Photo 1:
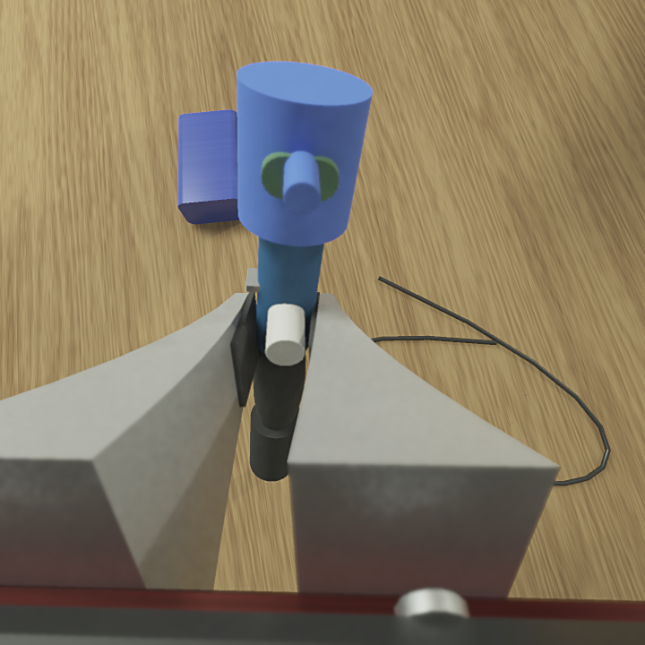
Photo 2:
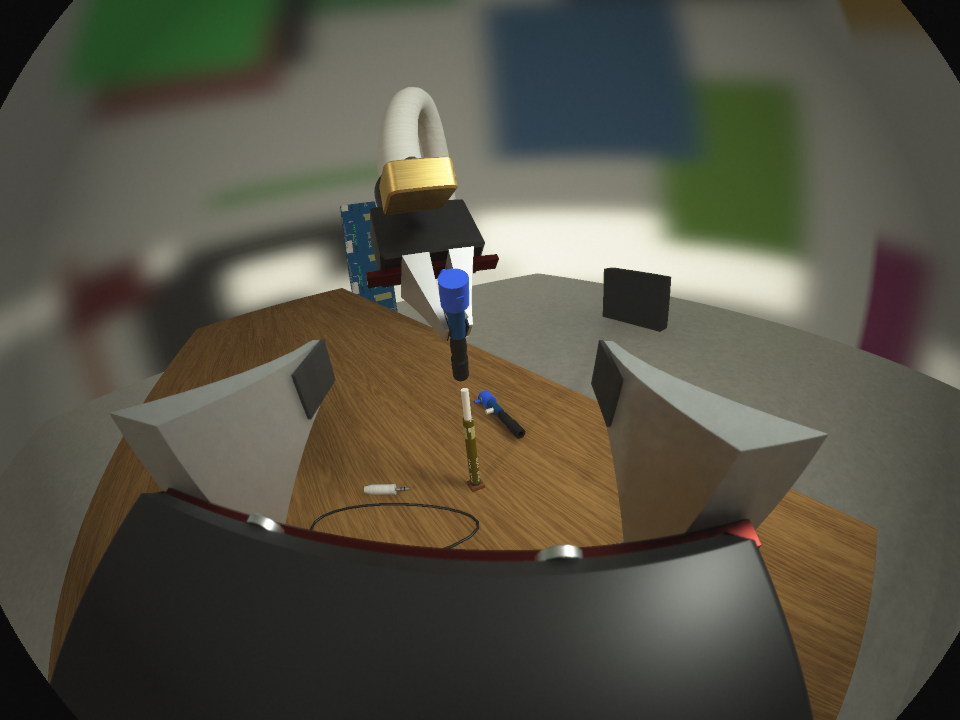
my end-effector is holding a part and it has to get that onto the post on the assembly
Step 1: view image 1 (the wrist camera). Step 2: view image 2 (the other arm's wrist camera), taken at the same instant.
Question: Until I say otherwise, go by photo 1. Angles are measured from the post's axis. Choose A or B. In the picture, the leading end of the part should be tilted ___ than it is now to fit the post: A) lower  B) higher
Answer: B
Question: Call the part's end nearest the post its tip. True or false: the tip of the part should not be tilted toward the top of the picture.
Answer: False
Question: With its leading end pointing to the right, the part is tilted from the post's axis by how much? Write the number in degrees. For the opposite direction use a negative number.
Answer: -8
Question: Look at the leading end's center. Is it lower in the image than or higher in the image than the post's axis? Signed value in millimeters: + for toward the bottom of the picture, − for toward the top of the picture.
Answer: +5.0
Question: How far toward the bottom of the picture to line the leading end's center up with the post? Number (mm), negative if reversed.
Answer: -5.0
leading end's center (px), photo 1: (272, 460)
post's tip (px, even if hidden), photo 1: (277, 442)
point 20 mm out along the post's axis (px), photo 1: (268, 441)
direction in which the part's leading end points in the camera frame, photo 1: [-0.13, 0.73, 0.68]
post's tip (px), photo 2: (464, 389)
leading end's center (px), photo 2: (460, 374)
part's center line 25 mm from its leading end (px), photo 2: (459, 355)
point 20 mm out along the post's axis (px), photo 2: (462, 366)
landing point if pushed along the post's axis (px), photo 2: (462, 387)
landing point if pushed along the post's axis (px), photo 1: (277, 459)
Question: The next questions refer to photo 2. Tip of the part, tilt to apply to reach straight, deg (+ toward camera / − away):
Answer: 31°
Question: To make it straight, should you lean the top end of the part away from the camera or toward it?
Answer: away
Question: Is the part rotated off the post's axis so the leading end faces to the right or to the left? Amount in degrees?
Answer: 1 degree left
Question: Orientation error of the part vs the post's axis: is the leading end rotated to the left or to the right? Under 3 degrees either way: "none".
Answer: none
